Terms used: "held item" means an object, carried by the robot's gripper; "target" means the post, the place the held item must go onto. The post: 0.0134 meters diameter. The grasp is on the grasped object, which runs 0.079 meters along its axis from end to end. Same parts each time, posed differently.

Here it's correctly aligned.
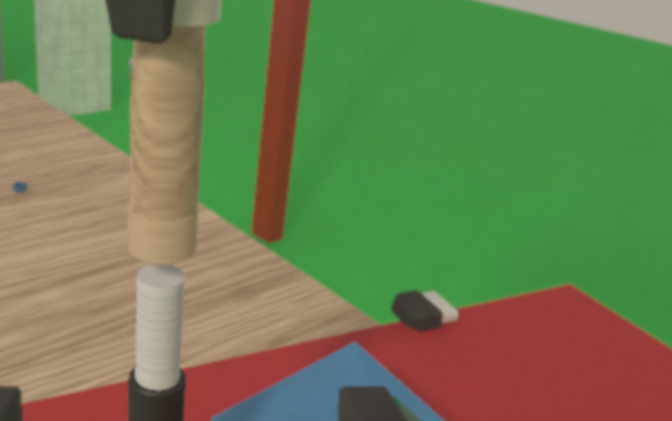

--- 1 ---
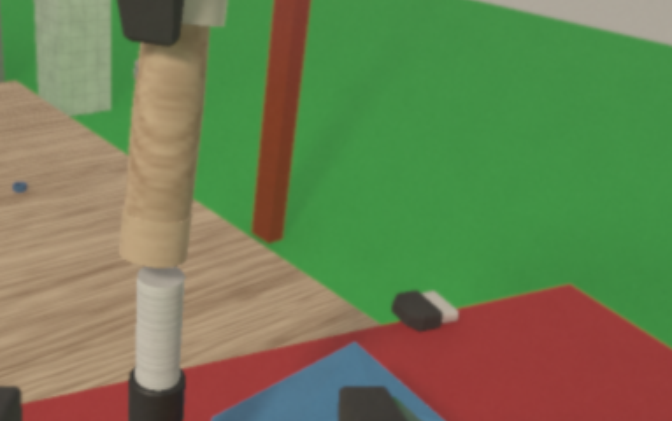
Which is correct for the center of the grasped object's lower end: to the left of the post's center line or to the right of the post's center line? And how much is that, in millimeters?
Left, 2.5 mm
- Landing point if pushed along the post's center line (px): (152, 277)
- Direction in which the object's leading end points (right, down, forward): [-0.11, 0.94, 0.32]

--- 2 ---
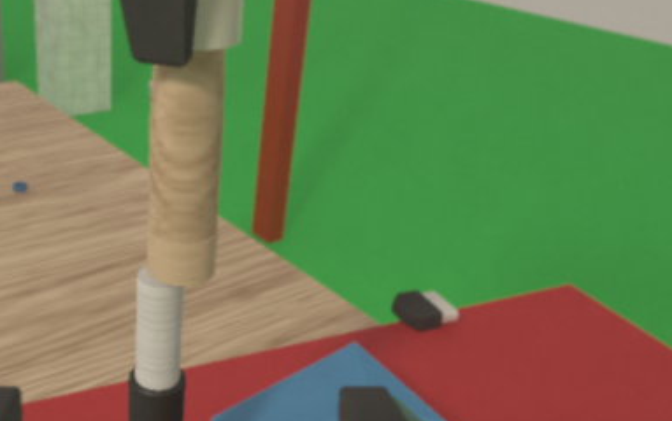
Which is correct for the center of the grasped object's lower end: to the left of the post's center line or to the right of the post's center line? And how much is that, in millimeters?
Right, 5.5 mm
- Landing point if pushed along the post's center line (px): (180, 284)
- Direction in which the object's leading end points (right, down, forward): [-0.04, 0.89, 0.46]

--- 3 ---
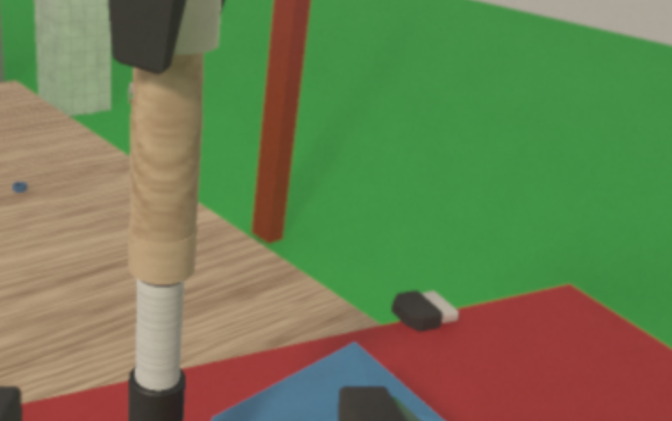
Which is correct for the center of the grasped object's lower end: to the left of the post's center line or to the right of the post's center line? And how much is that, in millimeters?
0.0 mm
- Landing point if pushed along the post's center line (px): (161, 275)
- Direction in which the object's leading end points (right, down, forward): [-0.05, 0.88, 0.47]
